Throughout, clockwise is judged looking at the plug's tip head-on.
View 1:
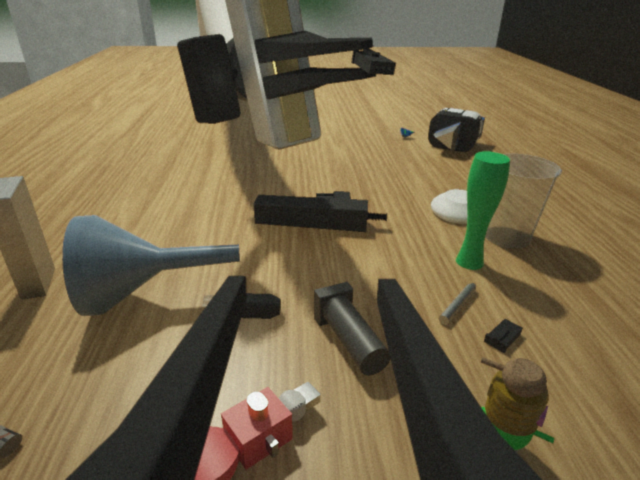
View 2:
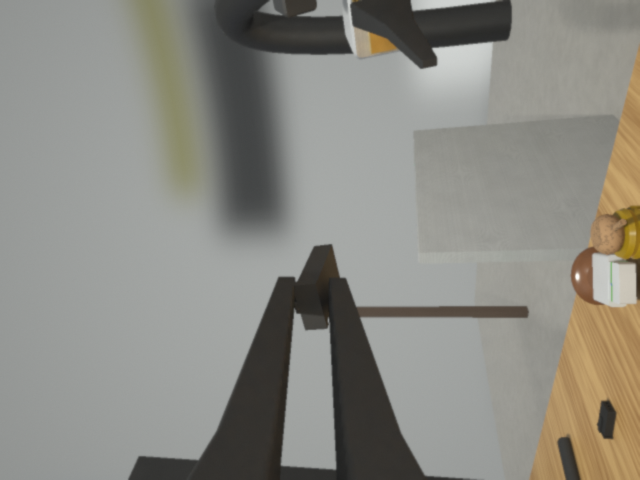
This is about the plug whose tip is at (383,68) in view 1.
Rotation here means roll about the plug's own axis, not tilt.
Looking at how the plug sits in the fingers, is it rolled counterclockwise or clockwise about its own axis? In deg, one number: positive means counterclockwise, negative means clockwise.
-15

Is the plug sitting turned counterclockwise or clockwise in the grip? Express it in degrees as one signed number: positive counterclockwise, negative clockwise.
-15

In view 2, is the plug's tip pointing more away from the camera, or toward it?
Away
